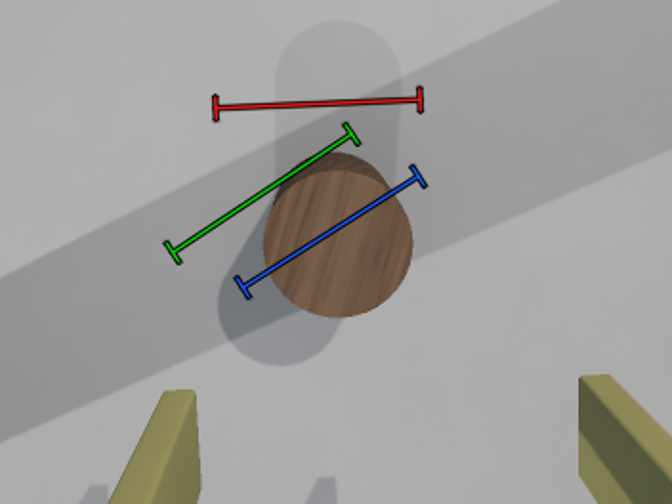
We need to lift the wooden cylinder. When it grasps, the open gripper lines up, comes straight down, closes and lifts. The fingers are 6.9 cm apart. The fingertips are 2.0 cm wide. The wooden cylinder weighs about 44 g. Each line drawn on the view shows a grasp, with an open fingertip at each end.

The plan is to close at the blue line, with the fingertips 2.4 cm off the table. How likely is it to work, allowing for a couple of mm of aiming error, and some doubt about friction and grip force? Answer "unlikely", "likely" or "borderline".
likely
